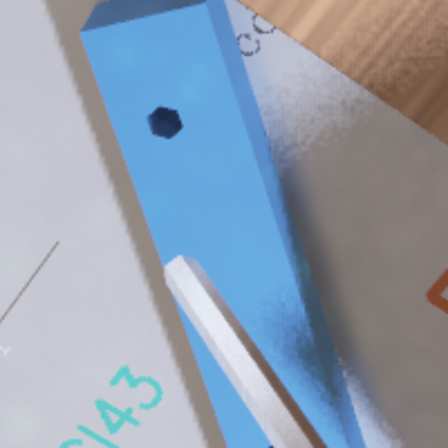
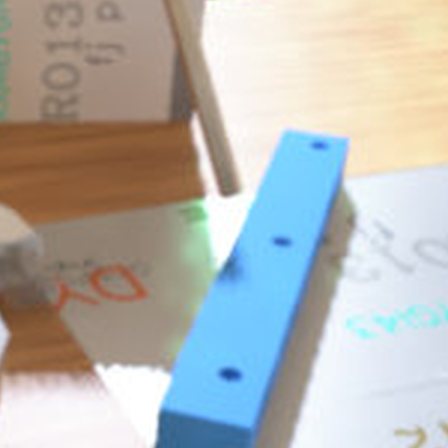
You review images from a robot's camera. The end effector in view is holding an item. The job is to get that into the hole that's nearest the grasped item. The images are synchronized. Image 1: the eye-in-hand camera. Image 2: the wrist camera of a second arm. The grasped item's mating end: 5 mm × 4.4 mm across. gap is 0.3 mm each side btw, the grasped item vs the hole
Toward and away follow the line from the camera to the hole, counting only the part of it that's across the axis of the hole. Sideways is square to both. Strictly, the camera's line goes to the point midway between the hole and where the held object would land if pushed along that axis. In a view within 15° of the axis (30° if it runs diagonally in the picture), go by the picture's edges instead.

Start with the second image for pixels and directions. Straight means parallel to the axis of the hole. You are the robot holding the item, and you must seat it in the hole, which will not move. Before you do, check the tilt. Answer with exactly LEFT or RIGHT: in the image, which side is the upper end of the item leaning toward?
LEFT
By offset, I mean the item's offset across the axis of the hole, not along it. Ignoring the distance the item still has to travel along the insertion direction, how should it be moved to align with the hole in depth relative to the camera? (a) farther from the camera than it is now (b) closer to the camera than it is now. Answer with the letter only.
b
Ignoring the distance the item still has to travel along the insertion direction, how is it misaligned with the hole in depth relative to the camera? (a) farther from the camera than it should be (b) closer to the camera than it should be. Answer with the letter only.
a
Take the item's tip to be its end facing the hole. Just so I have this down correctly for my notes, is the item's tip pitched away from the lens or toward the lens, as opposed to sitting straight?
Toward
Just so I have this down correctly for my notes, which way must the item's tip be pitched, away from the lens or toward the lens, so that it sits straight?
Away
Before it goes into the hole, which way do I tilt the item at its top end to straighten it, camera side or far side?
Camera side
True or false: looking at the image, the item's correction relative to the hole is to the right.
True
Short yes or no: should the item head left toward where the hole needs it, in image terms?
No
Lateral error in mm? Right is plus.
-4.5 mm
